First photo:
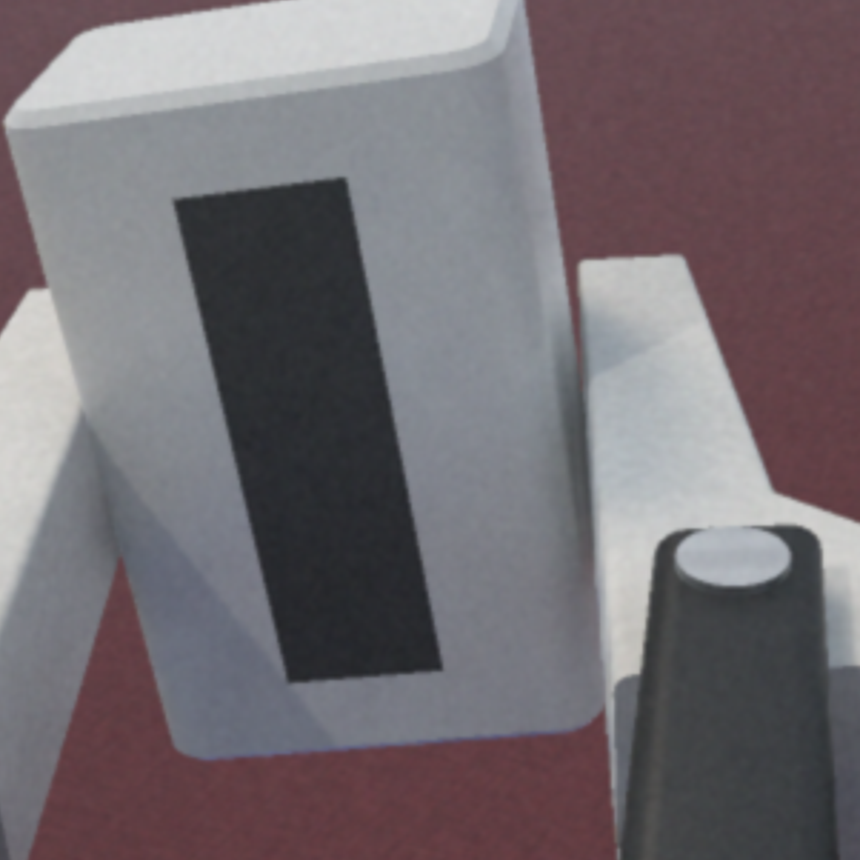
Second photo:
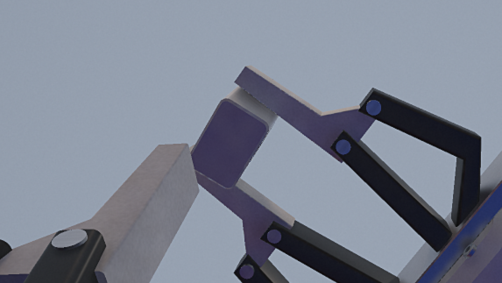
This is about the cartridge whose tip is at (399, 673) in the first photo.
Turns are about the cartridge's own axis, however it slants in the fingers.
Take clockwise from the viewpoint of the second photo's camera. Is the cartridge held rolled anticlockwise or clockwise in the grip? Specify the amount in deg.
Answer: Anticlockwise, 5 deg
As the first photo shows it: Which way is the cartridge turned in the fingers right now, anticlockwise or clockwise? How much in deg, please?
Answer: Clockwise, 5 deg
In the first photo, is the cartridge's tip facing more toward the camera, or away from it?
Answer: Away
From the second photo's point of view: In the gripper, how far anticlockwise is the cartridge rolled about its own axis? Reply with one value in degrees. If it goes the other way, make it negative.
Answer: 5
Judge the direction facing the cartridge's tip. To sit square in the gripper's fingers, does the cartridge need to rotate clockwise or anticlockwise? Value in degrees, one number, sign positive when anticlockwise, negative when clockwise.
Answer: -5
